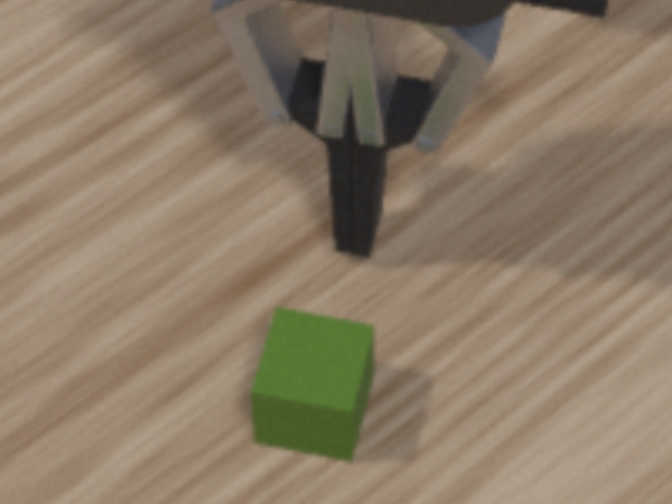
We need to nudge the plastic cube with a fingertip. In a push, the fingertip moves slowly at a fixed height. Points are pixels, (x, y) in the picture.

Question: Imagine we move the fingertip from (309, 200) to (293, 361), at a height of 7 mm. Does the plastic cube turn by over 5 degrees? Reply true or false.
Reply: true
